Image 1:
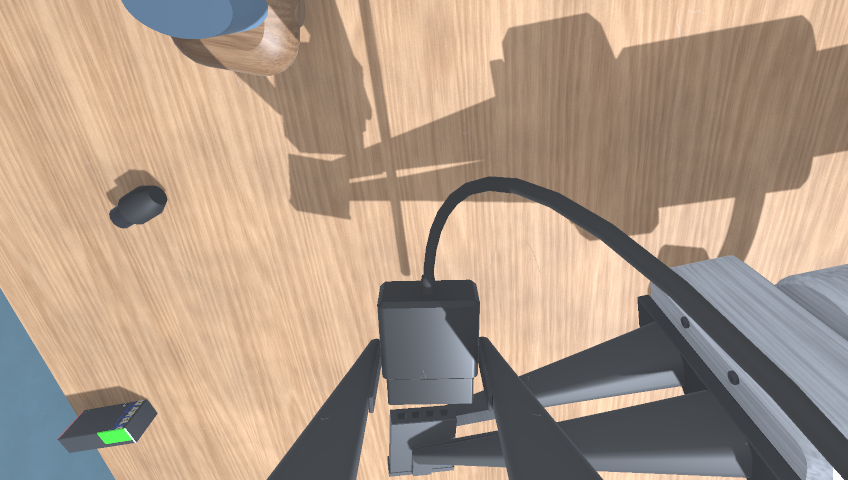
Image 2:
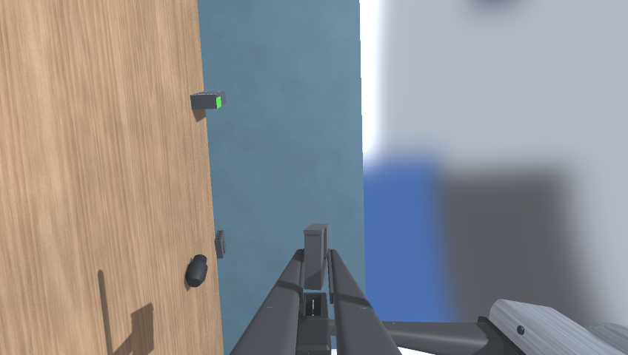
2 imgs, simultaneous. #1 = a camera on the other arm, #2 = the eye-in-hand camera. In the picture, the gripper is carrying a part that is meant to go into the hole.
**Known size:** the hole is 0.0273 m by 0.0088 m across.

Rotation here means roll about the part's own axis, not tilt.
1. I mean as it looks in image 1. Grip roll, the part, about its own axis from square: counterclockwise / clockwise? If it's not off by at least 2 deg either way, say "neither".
Counterclockwise
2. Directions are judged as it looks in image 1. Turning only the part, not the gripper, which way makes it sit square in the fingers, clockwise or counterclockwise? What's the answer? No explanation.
Clockwise
